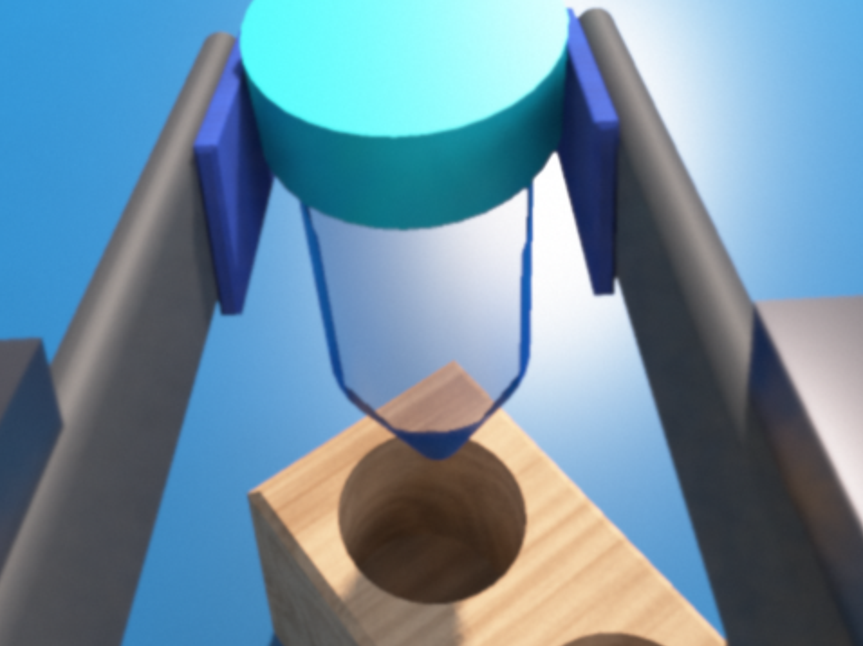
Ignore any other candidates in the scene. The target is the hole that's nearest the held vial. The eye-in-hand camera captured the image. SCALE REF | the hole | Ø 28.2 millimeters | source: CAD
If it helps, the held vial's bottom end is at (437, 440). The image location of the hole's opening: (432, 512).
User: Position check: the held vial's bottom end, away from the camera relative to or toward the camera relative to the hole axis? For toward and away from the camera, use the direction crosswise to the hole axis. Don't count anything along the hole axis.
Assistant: Away

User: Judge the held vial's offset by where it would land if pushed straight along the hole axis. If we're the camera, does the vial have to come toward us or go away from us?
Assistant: toward us

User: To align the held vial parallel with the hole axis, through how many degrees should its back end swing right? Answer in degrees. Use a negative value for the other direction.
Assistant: +4.1

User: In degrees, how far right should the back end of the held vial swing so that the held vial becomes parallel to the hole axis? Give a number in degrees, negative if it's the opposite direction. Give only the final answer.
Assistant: +4.1
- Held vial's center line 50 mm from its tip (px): (418, 217)
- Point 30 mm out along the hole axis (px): (437, 402)
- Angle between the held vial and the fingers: 70.4 degrees
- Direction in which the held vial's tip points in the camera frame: [0.08, 0.68, 0.73]
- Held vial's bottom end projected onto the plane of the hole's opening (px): (436, 462)
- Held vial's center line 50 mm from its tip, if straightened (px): (449, 217)
